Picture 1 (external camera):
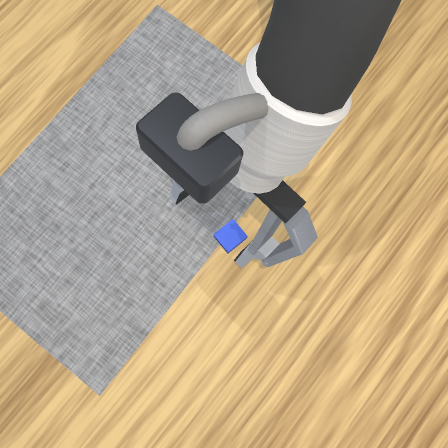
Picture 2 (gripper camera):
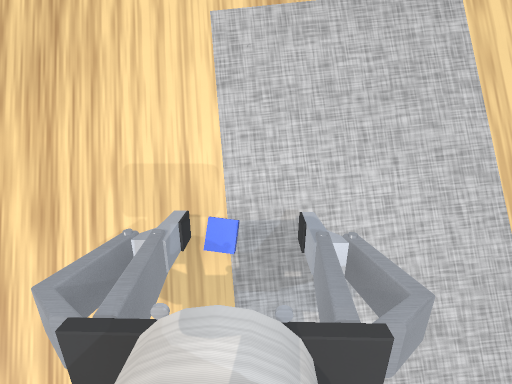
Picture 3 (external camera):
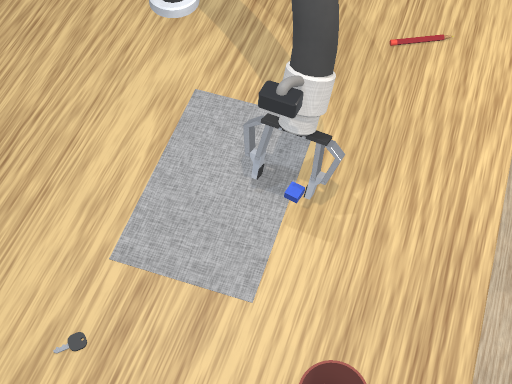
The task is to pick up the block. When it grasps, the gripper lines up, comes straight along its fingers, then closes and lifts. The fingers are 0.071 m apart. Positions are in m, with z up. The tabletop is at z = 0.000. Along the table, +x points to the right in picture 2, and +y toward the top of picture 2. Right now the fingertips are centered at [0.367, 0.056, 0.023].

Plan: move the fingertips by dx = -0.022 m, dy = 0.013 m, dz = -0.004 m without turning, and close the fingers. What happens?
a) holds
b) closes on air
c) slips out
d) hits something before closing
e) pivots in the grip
b

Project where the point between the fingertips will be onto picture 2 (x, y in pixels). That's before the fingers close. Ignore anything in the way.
[213, 204]

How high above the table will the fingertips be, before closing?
0.018 m

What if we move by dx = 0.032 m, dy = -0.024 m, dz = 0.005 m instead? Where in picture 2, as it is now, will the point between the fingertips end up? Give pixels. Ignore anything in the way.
[294, 263]

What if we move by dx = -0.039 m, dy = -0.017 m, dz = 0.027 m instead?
[169, 257]
